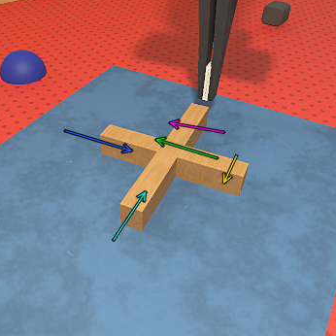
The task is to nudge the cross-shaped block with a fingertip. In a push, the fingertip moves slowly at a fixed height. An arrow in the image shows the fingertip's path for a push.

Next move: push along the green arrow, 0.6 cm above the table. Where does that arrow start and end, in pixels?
From [217, 158] to [156, 139]

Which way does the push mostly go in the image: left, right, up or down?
left

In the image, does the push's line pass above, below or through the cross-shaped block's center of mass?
Above it

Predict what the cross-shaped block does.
It slides, and turns counterclockwise by about 30° (seen from above).
